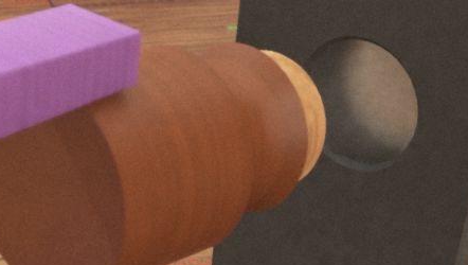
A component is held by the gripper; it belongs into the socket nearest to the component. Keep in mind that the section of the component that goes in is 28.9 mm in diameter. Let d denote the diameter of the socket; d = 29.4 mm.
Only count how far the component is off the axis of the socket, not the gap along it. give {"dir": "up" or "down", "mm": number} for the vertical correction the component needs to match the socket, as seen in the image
{"dir": "down", "mm": 5.6}
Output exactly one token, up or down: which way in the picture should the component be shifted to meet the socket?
down
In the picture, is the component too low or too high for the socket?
It's too high in the picture.
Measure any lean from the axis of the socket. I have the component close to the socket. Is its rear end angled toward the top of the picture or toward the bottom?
Top
